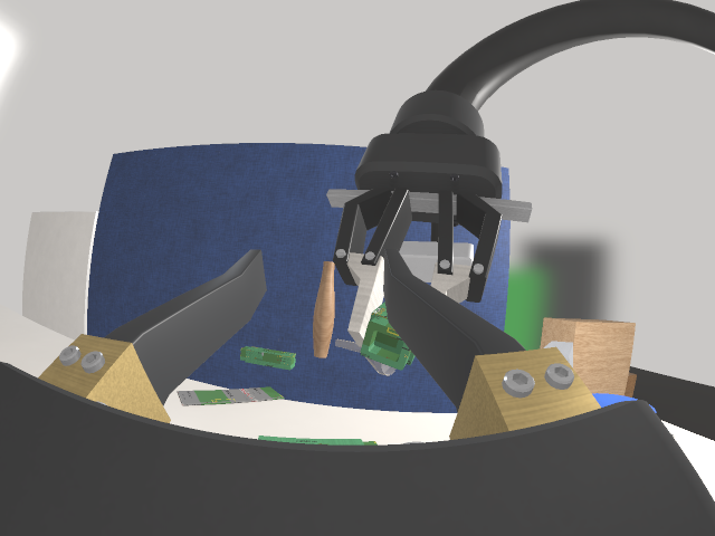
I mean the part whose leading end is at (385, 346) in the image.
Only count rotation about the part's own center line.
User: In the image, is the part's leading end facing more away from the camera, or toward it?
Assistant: Toward

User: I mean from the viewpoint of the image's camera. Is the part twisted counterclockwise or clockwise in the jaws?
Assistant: Clockwise

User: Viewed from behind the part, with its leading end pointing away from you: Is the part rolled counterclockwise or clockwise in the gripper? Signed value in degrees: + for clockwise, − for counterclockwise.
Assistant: -10

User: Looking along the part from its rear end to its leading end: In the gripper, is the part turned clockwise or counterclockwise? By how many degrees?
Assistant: Counterclockwise, 10°

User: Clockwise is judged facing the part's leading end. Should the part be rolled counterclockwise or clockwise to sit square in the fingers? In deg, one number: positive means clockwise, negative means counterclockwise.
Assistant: -10
